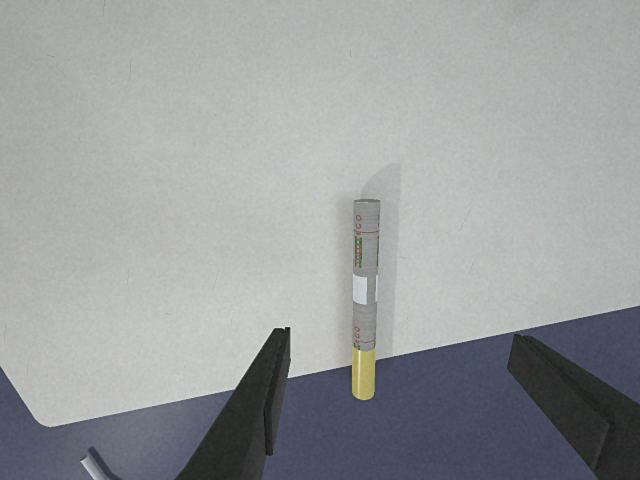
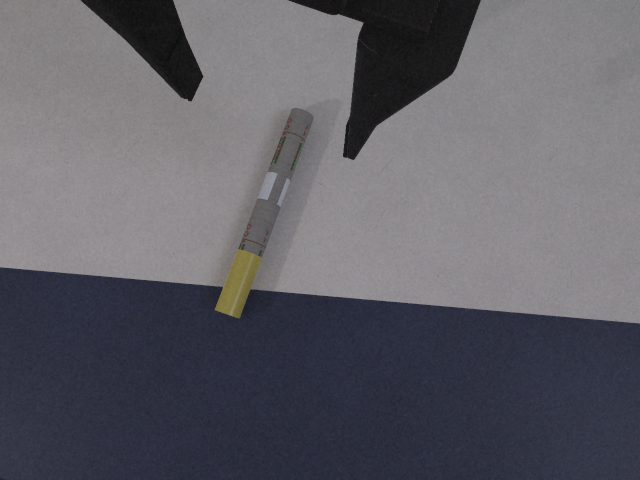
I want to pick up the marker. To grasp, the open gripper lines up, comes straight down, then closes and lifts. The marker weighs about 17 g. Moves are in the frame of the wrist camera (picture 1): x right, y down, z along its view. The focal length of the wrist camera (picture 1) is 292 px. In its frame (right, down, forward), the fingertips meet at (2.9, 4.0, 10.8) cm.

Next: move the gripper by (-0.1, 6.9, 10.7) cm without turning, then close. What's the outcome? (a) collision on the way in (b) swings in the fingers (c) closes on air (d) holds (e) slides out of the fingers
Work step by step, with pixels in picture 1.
Open fingertips: (304, 386) and (413, 390)
Their height above the table: 0.8 cm
Way in: clear.
The fingers overlap it by 0.9 cm from their tips.
Width at the pads: 1.5 cm
Once gripped, the pads press on it head-on.
Weight: about 17 g
Center of mass: (364, 305), 6.6 cm horizontally from the middle of where it's gripped
The pads can hold that.
Answer: d

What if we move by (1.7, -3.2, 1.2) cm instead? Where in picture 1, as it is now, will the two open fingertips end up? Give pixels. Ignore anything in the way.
(334, 256) and (531, 261)

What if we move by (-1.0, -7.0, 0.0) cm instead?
(263, 156) and (482, 159)
